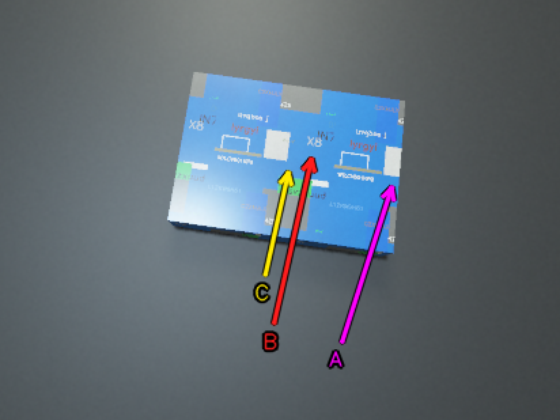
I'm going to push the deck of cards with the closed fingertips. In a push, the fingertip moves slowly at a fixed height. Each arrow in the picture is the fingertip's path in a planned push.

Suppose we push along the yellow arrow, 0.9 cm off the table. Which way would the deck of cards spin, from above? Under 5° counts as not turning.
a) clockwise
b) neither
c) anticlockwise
b
